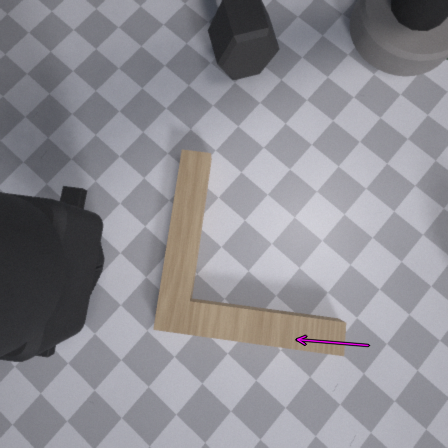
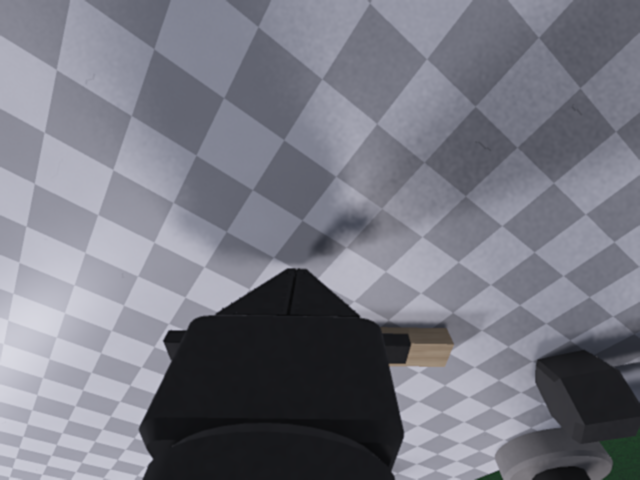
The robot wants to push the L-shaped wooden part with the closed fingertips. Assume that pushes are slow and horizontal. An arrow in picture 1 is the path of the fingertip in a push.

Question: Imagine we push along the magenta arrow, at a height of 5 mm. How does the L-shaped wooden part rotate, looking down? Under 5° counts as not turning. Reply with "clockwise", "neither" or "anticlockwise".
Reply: clockwise
